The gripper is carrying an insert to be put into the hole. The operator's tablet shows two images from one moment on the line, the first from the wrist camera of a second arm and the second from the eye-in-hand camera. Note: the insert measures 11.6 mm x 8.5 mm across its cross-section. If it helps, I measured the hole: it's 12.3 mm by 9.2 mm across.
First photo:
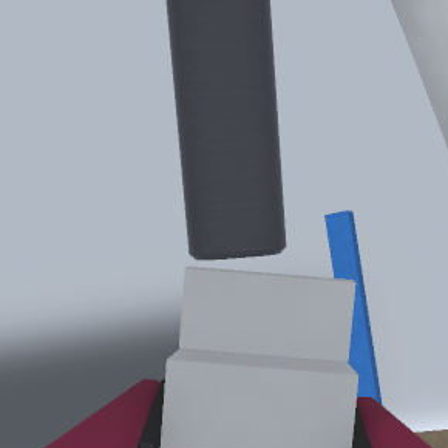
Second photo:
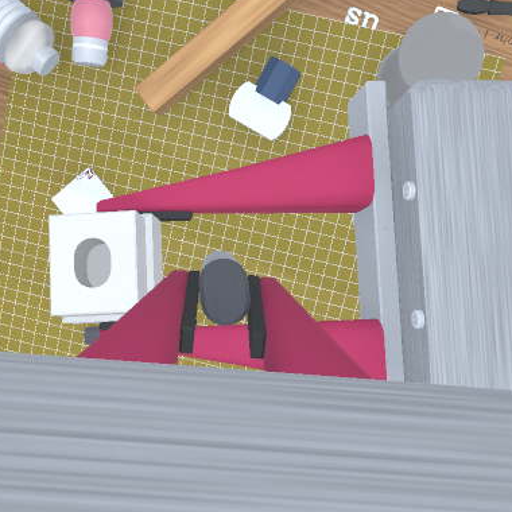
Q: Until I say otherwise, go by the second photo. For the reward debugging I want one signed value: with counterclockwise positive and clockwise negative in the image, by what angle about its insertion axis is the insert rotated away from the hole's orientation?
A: 4°

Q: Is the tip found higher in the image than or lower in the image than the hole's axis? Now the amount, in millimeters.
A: 3 mm lower

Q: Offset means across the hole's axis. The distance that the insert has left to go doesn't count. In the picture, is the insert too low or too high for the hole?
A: It's too low in the picture.

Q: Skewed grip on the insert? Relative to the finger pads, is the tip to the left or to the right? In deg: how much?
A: 0 degrees

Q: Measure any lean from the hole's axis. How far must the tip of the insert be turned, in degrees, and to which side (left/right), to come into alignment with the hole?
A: 6 degrees, right

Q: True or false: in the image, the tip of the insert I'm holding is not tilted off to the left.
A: False

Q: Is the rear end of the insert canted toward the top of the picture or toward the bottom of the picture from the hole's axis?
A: Down

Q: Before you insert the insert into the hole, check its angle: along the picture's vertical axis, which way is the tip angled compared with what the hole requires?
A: Up

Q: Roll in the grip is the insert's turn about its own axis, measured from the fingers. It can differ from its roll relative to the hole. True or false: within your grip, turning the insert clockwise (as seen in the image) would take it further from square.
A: False

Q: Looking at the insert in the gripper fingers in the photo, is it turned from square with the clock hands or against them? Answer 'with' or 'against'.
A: against
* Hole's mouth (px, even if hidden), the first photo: (268, 274)
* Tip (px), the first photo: (238, 256)
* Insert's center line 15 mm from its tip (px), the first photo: (228, 124)
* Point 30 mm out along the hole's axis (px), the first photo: (285, 80)
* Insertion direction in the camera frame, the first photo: [-0.08, 0.99, 0.10]
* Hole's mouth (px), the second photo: (92, 262)
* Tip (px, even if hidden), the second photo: (220, 274)
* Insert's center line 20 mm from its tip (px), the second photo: (221, 280)
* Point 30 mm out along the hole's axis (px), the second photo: (50, 246)
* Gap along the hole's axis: 1 mm
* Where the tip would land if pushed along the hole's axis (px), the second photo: (220, 274)
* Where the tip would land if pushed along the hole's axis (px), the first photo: (237, 265)

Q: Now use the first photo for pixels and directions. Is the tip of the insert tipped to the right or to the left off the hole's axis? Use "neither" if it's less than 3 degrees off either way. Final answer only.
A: Right

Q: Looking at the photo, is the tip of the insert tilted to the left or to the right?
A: To the right.
